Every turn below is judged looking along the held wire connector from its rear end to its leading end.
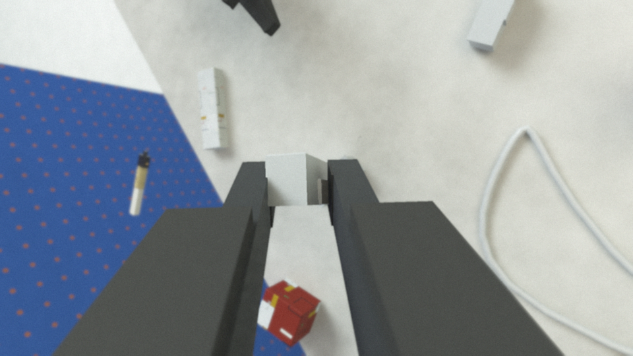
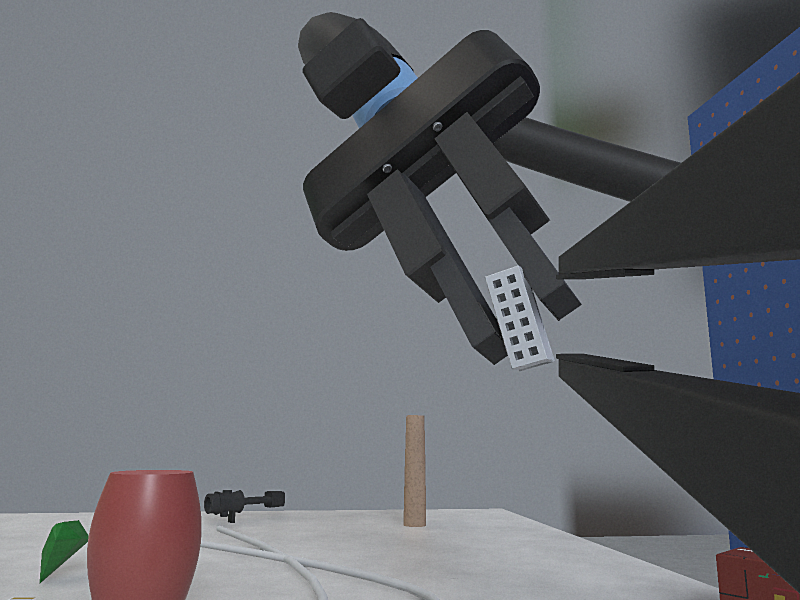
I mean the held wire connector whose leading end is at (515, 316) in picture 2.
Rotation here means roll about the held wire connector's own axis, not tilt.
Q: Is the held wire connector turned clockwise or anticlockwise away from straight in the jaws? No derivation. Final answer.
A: Anticlockwise
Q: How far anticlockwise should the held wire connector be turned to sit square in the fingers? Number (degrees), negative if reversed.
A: -18
